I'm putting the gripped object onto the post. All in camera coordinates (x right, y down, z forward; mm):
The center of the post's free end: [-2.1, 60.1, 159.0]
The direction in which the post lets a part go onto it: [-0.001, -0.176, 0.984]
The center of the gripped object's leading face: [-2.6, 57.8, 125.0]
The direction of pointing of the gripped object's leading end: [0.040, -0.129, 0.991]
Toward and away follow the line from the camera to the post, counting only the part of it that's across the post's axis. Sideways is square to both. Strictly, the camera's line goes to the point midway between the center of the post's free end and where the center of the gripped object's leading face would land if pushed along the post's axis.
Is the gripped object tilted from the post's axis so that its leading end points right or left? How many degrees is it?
Right, 2 degrees
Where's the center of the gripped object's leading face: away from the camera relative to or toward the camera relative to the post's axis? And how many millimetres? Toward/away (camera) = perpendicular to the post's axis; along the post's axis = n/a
Toward, 8 mm
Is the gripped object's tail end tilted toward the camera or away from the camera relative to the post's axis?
Toward
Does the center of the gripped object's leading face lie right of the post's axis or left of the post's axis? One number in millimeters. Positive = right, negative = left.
-1
